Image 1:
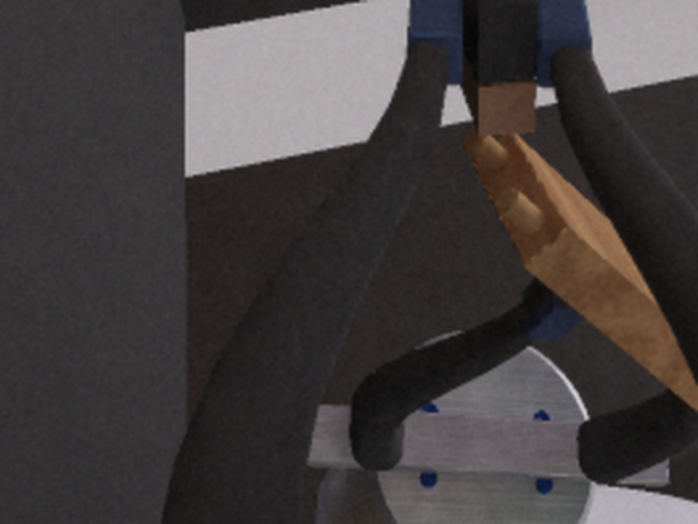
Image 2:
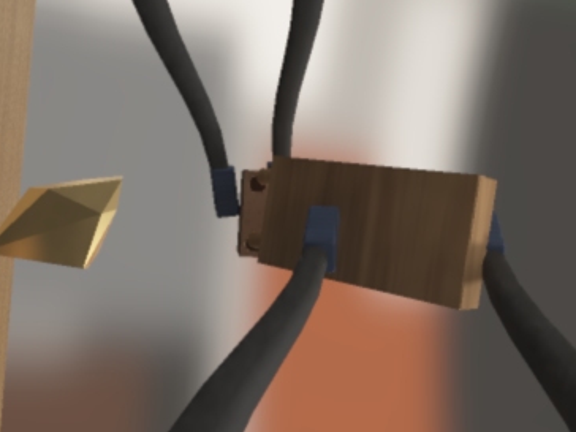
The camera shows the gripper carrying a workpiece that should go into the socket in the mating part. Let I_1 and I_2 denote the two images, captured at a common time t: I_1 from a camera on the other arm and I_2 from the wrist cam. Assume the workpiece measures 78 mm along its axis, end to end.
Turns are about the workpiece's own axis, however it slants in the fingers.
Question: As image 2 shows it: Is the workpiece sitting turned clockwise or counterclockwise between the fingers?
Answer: Clockwise

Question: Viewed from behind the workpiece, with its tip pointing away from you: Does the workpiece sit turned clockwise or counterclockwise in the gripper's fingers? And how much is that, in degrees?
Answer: Clockwise, 12 degrees
